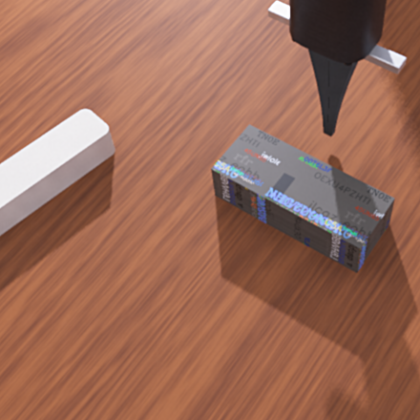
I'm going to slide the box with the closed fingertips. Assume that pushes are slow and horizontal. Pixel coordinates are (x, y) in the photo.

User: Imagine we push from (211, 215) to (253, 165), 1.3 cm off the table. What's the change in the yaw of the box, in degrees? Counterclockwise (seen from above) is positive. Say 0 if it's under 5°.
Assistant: -22
